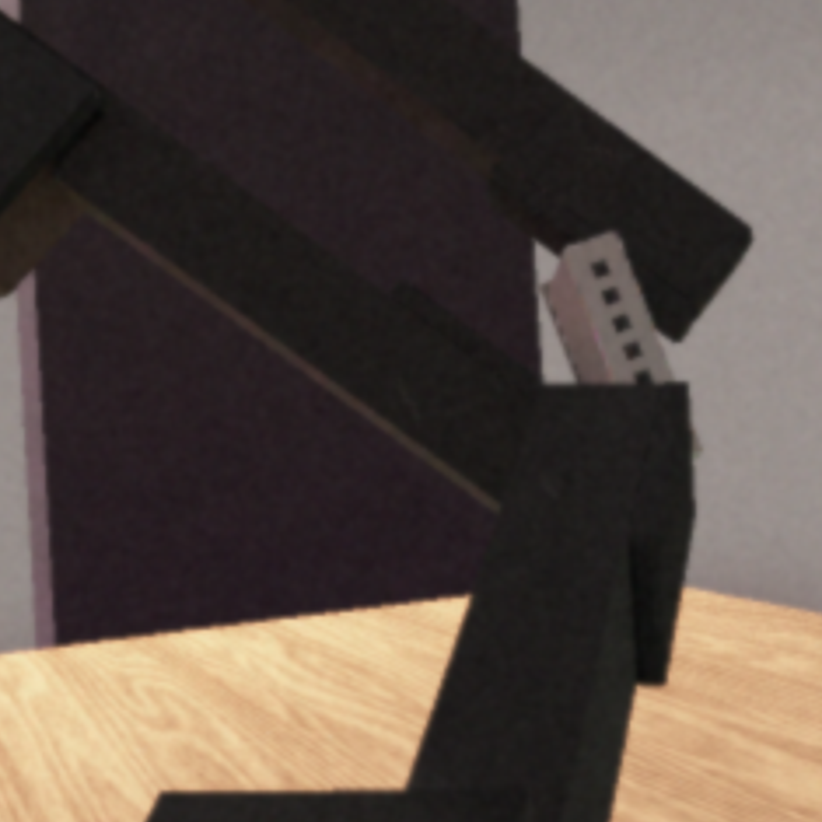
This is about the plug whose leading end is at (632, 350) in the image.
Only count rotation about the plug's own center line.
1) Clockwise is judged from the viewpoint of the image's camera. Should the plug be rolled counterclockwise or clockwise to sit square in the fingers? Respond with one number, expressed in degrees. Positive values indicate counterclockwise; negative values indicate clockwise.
+32
